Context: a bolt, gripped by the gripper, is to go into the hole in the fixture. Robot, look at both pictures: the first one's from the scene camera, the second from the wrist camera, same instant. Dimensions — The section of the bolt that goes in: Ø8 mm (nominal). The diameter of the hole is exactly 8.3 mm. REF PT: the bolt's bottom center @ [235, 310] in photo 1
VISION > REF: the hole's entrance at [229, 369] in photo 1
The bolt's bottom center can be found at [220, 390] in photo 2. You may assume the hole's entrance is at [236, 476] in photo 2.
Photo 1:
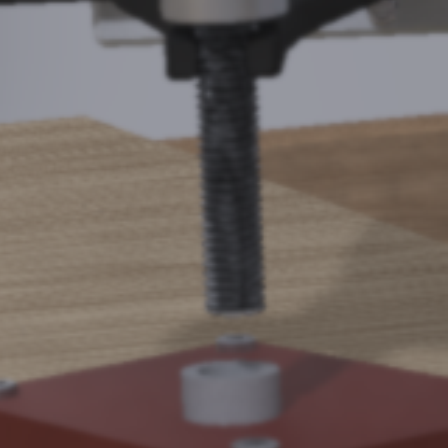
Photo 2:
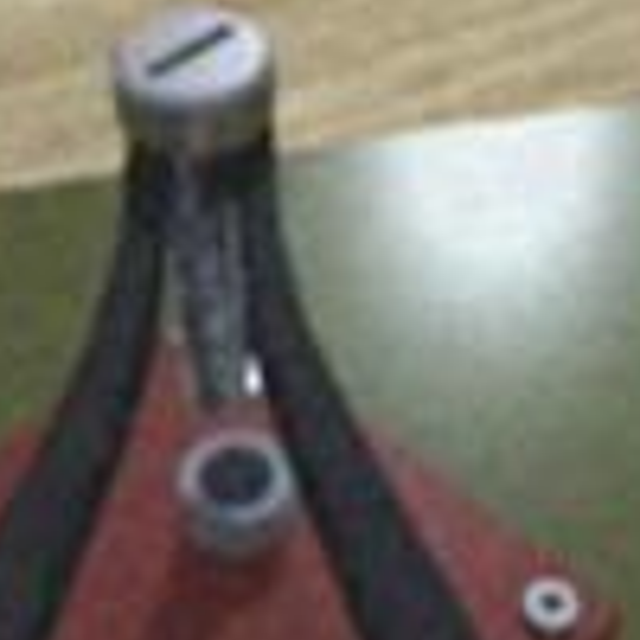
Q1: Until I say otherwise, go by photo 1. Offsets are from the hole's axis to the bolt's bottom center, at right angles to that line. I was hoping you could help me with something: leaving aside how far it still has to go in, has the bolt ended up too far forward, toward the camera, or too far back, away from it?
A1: forward
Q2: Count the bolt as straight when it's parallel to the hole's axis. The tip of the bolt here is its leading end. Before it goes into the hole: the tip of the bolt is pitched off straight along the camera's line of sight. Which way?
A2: Away from the lens
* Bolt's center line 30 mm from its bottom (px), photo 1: [226, 78]
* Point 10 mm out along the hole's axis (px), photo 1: [225, 294]
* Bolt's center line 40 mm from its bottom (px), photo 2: [194, 91]
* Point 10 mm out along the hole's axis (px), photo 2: [233, 418]
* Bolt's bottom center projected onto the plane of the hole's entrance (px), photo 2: [222, 440]
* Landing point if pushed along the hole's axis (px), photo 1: [238, 377]
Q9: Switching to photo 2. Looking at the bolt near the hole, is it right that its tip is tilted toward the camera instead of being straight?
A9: Yes
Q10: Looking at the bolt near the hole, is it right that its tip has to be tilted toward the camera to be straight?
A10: No
